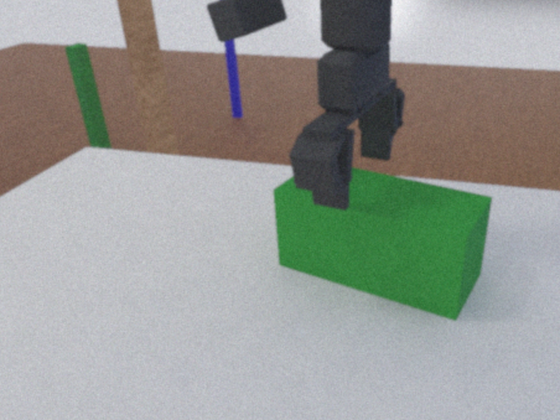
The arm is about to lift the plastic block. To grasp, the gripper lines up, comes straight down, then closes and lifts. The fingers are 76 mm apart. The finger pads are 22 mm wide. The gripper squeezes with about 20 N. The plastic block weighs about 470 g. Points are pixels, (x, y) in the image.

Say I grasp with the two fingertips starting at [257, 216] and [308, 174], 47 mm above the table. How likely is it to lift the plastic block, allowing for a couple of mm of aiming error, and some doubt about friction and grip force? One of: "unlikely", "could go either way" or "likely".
could go either way
